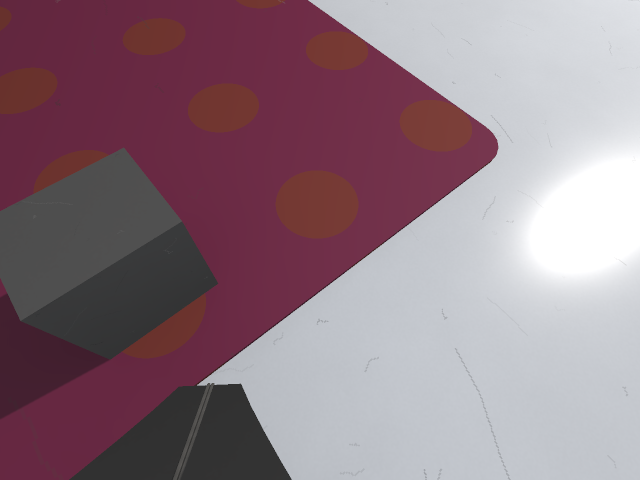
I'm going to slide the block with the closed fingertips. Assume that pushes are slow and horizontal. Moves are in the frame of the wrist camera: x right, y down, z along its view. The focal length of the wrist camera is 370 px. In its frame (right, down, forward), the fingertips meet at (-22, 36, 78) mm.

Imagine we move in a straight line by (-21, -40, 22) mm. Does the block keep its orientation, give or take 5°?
No.
